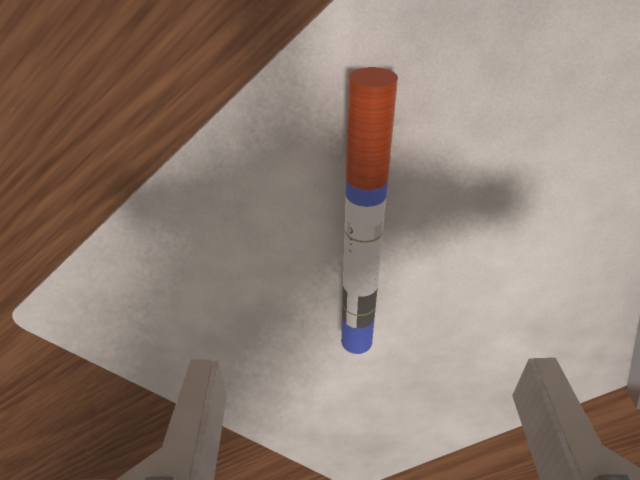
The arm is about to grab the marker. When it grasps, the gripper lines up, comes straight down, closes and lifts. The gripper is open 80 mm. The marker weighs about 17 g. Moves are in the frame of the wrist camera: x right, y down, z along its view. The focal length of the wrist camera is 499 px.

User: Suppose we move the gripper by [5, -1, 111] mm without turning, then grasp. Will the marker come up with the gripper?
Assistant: Yes.
